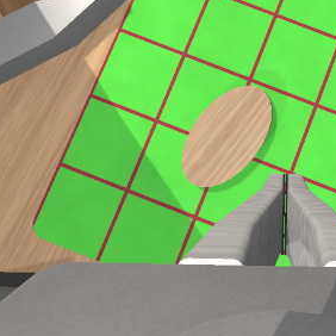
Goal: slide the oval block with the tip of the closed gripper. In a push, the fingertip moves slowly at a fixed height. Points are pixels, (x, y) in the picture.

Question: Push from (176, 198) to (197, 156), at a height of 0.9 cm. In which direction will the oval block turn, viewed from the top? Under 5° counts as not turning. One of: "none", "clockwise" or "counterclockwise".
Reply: clockwise
